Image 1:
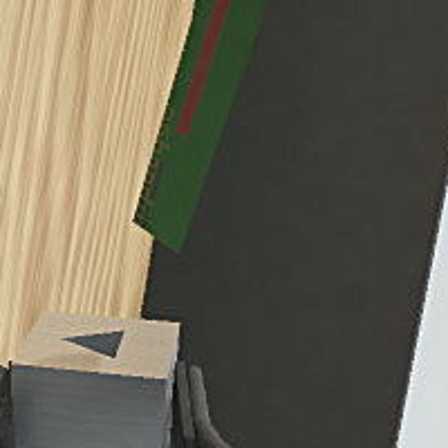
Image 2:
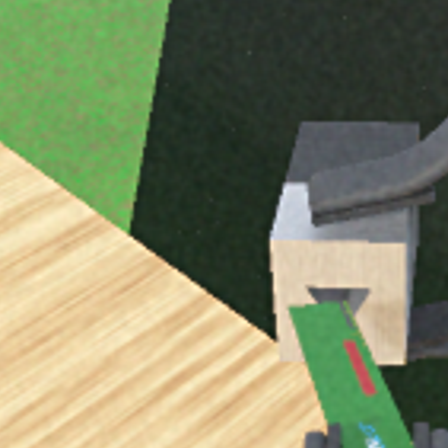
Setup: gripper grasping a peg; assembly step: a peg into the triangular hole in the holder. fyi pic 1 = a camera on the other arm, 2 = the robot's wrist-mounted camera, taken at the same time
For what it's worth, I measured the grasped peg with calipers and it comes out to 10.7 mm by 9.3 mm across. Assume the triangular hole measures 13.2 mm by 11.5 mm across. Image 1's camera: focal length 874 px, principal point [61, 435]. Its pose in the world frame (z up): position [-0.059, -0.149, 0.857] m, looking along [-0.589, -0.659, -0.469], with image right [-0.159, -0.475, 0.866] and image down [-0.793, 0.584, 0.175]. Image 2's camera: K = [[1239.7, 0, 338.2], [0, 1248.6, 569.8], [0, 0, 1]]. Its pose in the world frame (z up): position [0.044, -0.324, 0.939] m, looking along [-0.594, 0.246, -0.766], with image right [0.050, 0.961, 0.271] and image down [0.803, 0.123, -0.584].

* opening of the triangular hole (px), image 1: [99, 342]
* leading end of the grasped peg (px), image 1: [165, 233]
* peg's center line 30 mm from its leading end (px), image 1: [220, 66]
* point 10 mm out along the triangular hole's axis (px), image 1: [101, 291]
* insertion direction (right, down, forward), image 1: [-0.01, 0.87, 0.50]
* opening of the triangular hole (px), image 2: [339, 304]
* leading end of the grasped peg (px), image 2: [317, 320]
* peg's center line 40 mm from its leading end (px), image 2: [353, 412]
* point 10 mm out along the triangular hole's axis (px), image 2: [334, 334]
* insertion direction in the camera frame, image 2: [0.10, -0.71, 0.70]
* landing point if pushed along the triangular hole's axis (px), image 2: [330, 256]
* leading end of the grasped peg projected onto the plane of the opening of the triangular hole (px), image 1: [157, 344]

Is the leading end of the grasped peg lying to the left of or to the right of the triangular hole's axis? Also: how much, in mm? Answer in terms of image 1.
right, 10.8 mm

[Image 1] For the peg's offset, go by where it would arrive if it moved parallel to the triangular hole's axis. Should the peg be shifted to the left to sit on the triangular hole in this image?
Yes

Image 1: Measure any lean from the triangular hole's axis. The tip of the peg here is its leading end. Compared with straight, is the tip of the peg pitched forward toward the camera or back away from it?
The tip is pitched back away from the camera.

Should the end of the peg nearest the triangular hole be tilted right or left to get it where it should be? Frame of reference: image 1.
right

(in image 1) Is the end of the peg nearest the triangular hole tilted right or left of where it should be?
left

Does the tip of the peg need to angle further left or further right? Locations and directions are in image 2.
Further right

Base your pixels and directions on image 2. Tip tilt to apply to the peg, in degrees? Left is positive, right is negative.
-12°
